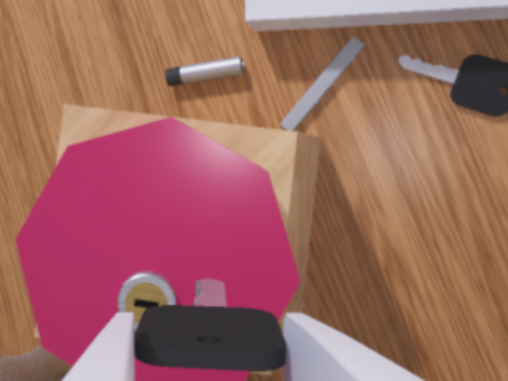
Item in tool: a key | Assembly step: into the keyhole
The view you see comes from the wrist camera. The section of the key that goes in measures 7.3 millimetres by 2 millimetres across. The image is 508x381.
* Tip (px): [208, 283]
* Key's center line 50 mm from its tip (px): [208, 353]
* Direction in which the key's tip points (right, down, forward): [0.11, 0.08, 0.99]
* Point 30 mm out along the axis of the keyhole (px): [134, 338]
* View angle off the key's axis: 13 deg
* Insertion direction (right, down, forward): [0.10, 0.06, 0.99]
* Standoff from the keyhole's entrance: 32.0 mm
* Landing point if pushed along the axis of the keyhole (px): [208, 256]
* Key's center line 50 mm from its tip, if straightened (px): [210, 361]
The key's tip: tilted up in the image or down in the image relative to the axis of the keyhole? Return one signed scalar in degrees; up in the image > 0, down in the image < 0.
-1
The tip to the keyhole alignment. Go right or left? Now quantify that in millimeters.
Left, 19.2 mm
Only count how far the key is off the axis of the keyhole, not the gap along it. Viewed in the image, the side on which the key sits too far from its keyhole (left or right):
Right
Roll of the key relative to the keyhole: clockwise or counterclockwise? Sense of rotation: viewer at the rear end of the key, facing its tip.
Counterclockwise
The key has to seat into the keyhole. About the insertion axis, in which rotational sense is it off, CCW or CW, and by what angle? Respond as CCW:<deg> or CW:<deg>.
CCW:7
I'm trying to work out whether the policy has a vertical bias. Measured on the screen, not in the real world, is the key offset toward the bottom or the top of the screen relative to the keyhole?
Top
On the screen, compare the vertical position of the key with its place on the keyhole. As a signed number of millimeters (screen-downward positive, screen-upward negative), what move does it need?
+15.1 mm
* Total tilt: 1 deg
